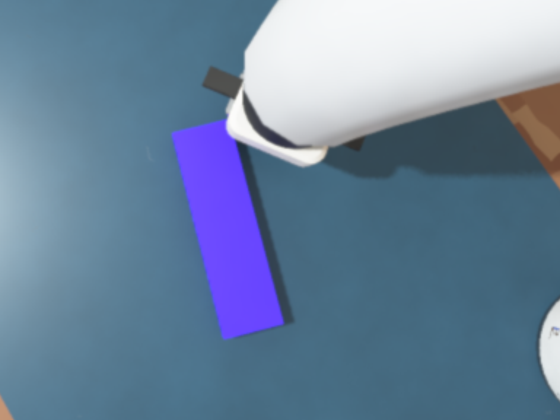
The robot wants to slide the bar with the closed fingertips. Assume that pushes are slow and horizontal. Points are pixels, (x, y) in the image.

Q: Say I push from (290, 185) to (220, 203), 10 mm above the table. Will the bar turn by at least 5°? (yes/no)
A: yes
